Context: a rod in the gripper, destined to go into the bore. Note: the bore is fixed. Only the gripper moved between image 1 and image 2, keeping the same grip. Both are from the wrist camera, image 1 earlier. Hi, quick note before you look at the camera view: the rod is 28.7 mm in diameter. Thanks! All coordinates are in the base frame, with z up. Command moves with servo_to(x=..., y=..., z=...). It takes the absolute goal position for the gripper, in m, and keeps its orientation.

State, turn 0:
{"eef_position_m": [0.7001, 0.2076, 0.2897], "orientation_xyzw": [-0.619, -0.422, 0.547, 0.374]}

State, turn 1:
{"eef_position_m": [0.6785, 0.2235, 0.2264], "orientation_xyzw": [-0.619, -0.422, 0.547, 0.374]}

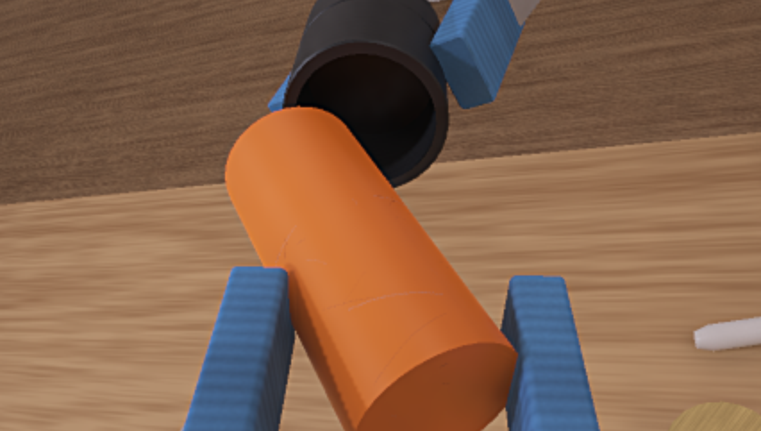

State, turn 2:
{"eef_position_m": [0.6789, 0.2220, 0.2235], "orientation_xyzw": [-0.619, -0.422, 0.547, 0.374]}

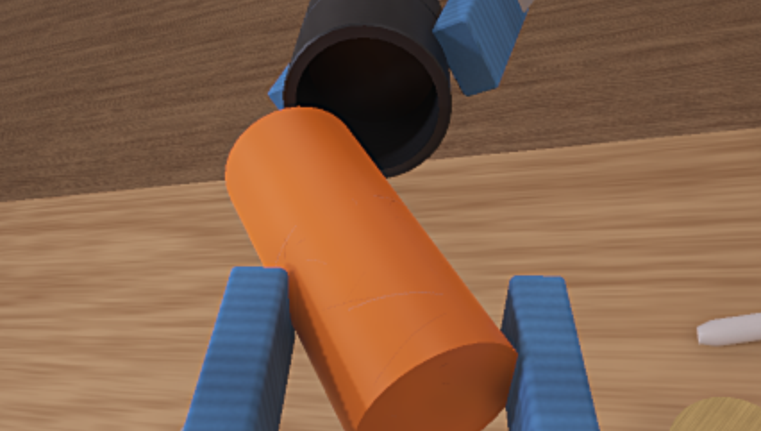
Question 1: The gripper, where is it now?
[0.6789, 0.2220, 0.2235]
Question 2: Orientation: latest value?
[-0.619, -0.422, 0.547, 0.374]
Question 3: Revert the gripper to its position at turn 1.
servo_to(x=0.6785, y=0.2235, z=0.2264)
